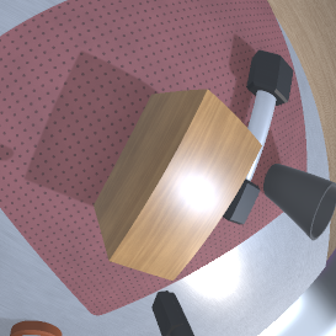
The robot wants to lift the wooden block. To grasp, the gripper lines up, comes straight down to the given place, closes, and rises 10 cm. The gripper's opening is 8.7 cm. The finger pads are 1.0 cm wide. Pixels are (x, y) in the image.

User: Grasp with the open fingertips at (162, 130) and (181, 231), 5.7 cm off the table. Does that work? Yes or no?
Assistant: No
